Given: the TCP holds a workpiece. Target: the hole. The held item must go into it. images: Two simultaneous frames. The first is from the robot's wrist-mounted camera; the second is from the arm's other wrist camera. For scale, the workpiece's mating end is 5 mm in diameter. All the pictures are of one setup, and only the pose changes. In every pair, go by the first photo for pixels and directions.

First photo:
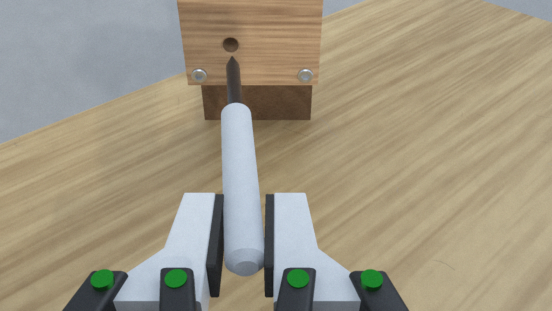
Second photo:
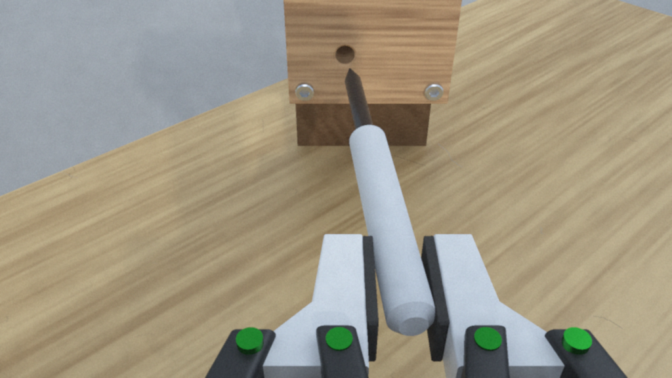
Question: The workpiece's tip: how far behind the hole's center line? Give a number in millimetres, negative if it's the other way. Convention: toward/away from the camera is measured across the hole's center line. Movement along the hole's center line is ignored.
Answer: -0.7
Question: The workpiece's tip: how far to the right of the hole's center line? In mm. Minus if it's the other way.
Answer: 1.3
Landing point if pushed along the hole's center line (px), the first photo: (233, 44)
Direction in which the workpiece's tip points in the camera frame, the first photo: [-0.10, -0.64, 0.76]

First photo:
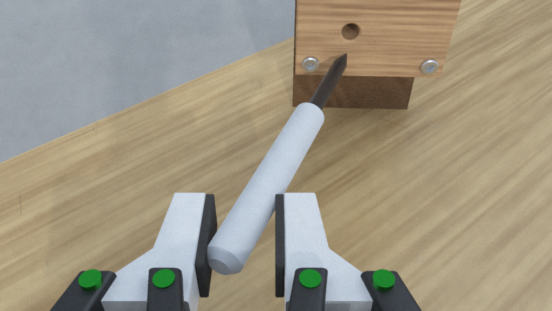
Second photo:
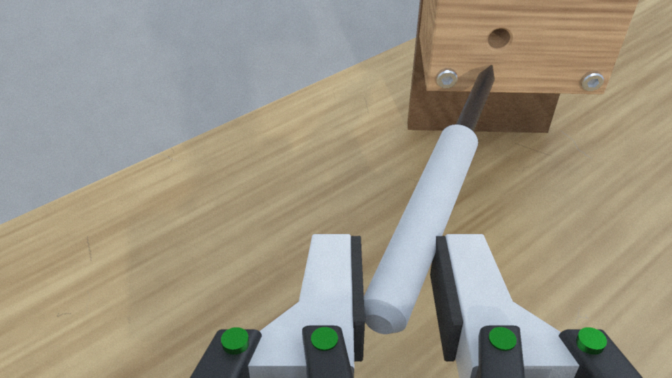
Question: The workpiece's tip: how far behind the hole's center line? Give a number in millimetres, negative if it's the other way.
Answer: 8.2
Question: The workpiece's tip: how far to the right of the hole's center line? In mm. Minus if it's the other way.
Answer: -2.6
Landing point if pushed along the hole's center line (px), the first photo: (346, 53)
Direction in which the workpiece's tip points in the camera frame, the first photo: [0.39, -0.63, 0.67]

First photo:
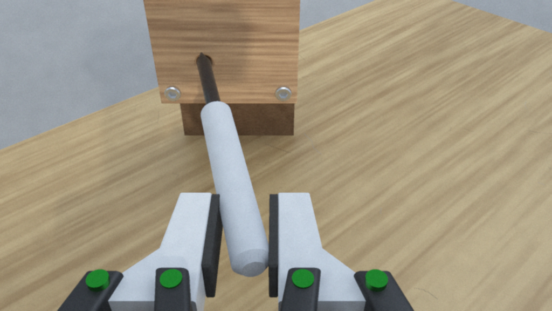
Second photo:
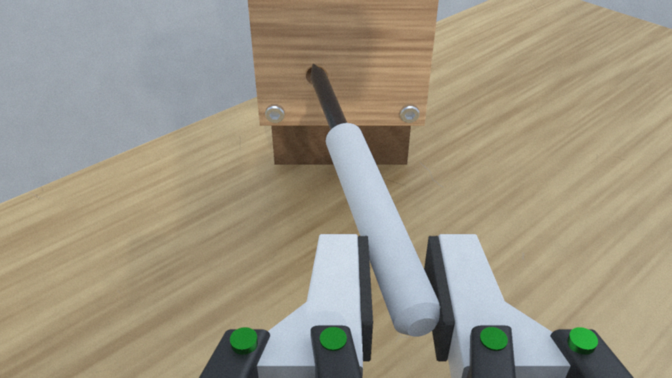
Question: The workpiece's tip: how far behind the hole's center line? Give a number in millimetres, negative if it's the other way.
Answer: -4.0
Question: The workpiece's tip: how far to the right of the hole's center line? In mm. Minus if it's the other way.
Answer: -1.9
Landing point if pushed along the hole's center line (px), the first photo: (201, 52)
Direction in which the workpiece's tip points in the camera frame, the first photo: [-0.23, -0.65, 0.73]

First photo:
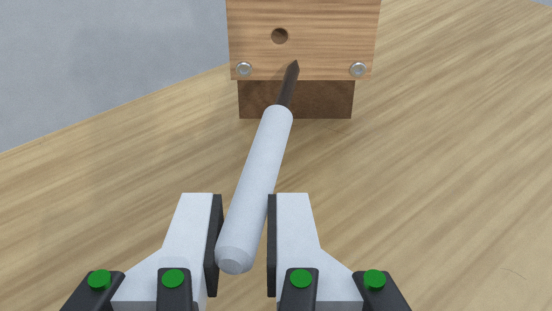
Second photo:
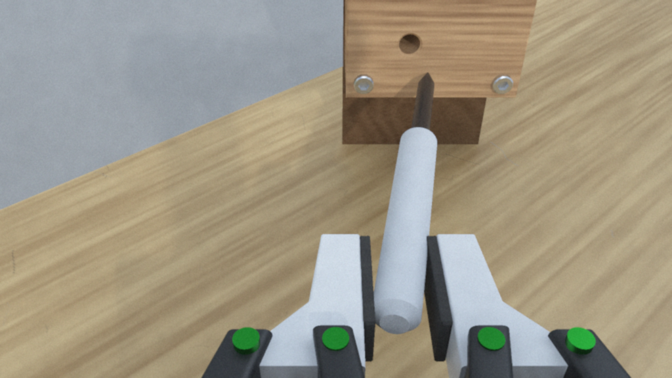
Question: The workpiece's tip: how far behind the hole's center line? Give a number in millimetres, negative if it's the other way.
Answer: 9.7
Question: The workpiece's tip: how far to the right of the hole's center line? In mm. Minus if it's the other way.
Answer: 5.8
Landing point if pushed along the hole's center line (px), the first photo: (296, 60)
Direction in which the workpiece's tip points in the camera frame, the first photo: [0.18, -0.62, 0.76]

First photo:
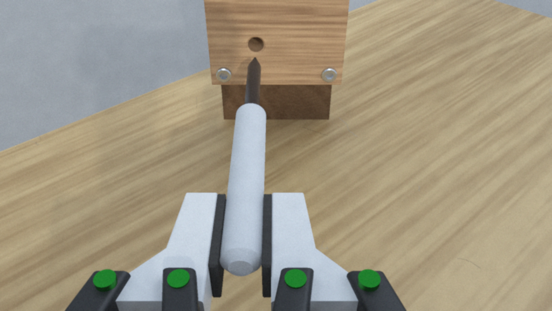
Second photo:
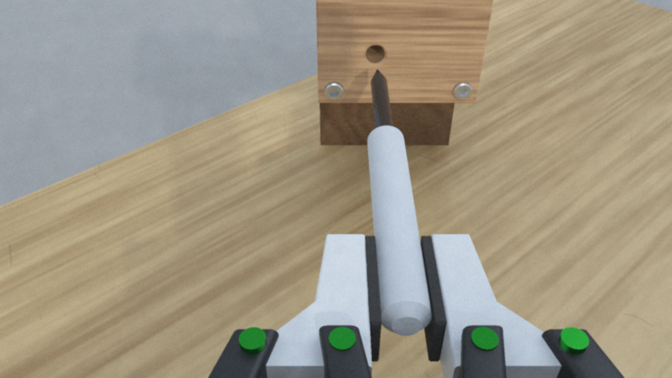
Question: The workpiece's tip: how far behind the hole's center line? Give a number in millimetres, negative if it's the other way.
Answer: -0.1
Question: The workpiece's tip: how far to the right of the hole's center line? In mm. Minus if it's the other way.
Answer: 0.1
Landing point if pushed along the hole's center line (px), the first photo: (256, 45)
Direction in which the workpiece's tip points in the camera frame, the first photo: [0.00, -0.63, 0.77]

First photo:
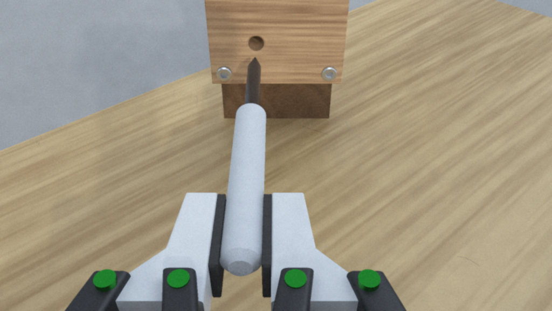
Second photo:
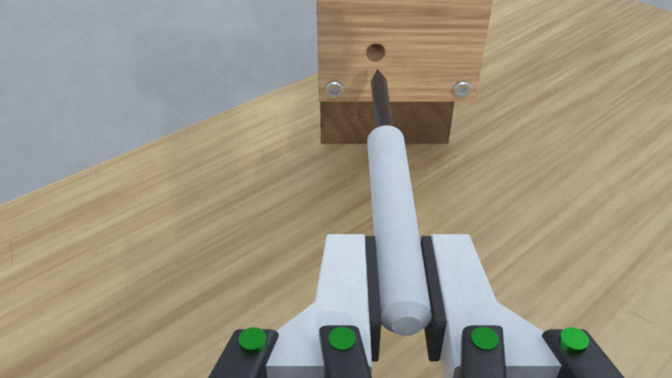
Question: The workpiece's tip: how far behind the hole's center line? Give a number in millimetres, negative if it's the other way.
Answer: 0.0
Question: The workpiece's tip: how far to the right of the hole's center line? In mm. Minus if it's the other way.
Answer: 0.0
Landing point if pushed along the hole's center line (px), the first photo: (256, 44)
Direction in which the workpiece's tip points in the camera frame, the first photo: [0.00, -0.63, 0.77]
